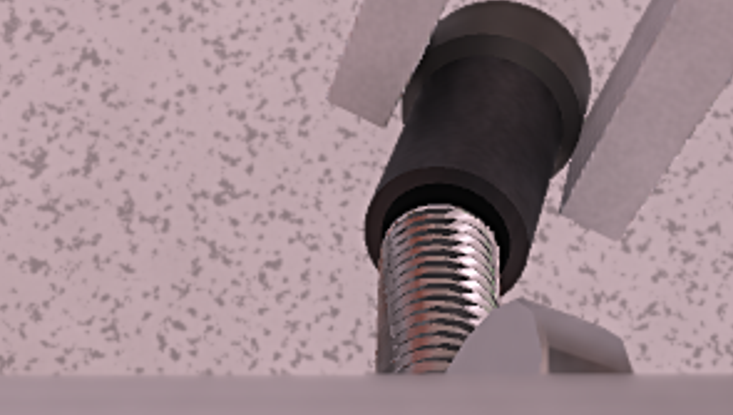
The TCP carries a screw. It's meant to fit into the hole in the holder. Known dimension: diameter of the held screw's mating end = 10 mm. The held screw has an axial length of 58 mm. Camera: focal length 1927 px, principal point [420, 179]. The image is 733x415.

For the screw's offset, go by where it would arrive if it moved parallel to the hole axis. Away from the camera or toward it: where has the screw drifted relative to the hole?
Toward it
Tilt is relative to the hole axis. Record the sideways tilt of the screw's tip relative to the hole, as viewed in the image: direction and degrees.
Left, 11°
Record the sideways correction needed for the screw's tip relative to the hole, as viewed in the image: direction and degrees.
Right, 11°
